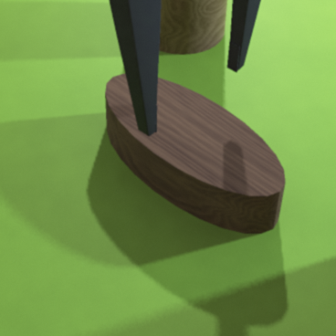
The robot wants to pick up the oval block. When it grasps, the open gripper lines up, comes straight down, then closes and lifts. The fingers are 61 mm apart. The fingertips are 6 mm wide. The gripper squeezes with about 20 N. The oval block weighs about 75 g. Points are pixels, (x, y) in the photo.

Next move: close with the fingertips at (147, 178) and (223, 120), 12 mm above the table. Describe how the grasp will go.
It's held firmly, and lifts cleanly.
